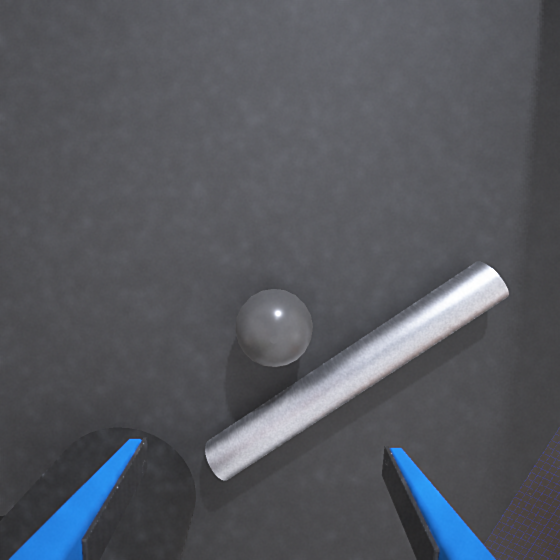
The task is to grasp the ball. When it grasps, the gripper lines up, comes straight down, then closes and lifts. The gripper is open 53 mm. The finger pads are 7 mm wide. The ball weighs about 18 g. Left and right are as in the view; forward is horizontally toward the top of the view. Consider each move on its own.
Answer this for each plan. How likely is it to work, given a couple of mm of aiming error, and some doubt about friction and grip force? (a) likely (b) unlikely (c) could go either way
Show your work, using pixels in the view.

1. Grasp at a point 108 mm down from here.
Open fingertips: (219, 321) and (323, 325)
Their height above the table: 16 mm
Way in: clear.
The fingers overlap it by 23 mm from their tips.
Width at the pads: 38 mm
Once gripped, the pads press on it head-on.
Weight: about 18 g
Center of mass: (274, 327), 1 mm horizontally from the middle of where it's gripped
The pads can hold that.
Answer: a

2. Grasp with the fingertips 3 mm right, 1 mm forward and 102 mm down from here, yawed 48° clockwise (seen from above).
Open fingertips: (242, 285) and (311, 364)
Their height above the table: 21 mm
Way in: clear.
The fingers overlap it by 17 mm from their tips.
Width at the pads: 37 mm
Once gripped, the pads press on it about 10° from head-on.
Weight: about 18 g
Center of mass: (274, 327), 2 mm horizontally from the middle of where it's gripped
The pads can hold that.
Answer: a

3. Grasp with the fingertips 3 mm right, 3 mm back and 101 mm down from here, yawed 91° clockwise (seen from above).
Open fingertips: (273, 382) and (280, 279)
Their height above the table: 22 mm
Way in: clear.
The fingers overlap it by 16 mm from their tips.
Width at the pads: 37 mm
Once gripped, the pads press on it about 10° from head-on.
Weight: about 18 g
Center of mass: (274, 327), 1 mm horizontally from the middle of where it's gripped
The pads can hold that.
Answer: a

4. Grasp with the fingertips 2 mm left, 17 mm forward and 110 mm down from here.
Open fingertips: (215, 288) and (319, 293)
Their height above the table: 14 mm
Way in: clear.
The fingers overlap it by 19 mm from their tips.
They only catch its edge, so the first finger pushes it aside.
Answer: b

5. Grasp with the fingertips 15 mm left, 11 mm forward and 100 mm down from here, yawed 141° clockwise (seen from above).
Open fingertips: (198, 337) and (285, 273)
Their height above the table: 23 mm
Way in: clear.
The fingers overlap it by 7 mm from their tips.
They only catch its edge, so the first finger pushes it aside.
Answer: b

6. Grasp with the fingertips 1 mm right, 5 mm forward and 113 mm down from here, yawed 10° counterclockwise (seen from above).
Open fingertips: (223, 319) and (323, 306)
Their height above the table: 11 mm
Way in: clear.
The fingers overlap it by 28 mm from their tips.
Width at the pads: 37 mm
Once gripped, the pads press on it head-on.
Weight: about 18 g
Center of mass: (274, 327), 6 mm horizontally from the middle of where it's gripped
The pads can hold that.
Answer: a

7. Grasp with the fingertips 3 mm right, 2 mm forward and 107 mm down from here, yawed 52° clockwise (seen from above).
Open fingertips: (247, 278) and (307, 360)
Their height above the table: 17 mm
Way in: clear.
The fingers overlap it by 22 mm from their tips.
Width at the pads: 38 mm
Once gripped, the pads press on it head-on.
Weight: about 18 g
Center of mass: (274, 327), 3 mm horizontally from the middle of where it's gripped
The pads can hold that.
Answer: a
